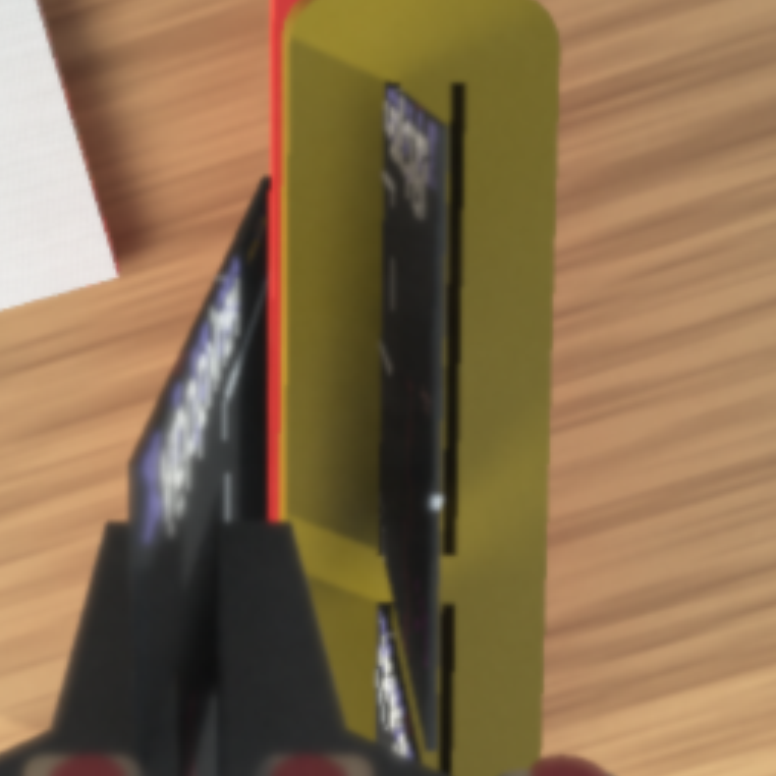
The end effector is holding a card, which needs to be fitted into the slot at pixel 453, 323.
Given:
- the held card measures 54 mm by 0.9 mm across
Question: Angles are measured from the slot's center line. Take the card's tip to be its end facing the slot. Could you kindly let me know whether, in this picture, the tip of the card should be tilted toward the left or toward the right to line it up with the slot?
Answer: The tip should be tilted toward the left.
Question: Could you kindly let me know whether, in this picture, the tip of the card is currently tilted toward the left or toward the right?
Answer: The tip is tilted toward the right.
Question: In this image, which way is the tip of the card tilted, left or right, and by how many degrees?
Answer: Right, 6 degrees
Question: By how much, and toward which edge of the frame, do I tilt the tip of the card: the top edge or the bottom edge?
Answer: 5° toward the bottom edge
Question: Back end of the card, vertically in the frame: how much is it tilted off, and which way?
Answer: 5°, down
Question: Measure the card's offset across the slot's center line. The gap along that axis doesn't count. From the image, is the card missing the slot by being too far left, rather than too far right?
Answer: Yes
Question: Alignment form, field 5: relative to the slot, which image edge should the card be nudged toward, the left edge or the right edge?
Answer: Right edge
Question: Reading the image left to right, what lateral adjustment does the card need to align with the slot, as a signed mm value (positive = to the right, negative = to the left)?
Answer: +21 mm
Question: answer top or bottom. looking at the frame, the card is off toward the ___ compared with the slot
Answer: bottom
